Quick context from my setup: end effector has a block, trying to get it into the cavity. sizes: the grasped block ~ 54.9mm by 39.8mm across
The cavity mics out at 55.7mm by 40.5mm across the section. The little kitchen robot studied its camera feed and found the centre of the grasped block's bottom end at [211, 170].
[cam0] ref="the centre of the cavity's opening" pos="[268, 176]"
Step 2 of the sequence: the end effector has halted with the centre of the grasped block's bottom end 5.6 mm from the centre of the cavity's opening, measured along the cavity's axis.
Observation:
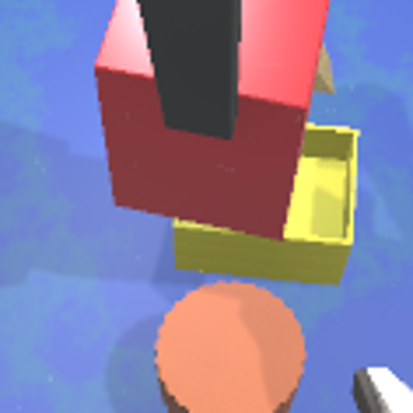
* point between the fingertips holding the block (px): [220, 47]
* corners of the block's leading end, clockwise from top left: [146, 105], [303, 137], [281, 240], [116, 205]
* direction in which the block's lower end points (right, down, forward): [0.01, 0.51, 0.86]
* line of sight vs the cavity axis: 28°
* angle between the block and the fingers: 1°
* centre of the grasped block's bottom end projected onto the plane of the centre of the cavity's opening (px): [211, 178]
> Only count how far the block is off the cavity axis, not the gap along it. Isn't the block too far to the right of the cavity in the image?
No
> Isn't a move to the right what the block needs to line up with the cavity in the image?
Yes
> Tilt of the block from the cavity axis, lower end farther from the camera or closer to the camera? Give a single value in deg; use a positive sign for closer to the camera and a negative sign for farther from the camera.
0
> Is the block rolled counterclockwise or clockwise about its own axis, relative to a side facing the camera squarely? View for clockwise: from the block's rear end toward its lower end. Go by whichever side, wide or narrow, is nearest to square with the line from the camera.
clockwise
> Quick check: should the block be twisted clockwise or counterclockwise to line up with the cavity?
counterclockwise
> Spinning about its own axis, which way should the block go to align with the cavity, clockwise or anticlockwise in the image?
It should go anticlockwise.
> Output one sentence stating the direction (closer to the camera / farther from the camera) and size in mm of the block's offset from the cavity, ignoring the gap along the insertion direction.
The block is 2.3 mm closer to the camera.
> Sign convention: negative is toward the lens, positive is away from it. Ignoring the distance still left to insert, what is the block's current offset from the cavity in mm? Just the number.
-2.3
